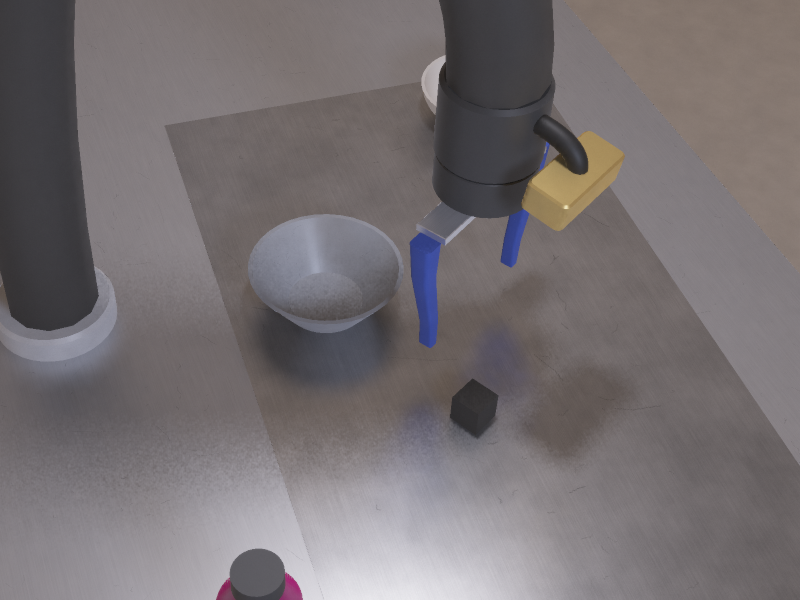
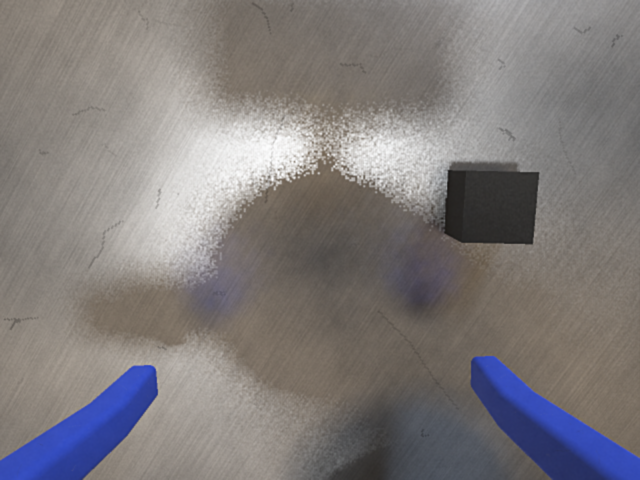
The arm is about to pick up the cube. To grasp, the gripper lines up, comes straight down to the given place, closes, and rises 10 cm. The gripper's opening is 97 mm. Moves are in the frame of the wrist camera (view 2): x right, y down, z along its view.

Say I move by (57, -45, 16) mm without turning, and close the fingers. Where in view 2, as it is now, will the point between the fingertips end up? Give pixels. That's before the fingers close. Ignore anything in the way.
(479, 234)

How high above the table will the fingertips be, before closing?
15 mm

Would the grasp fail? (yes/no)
no
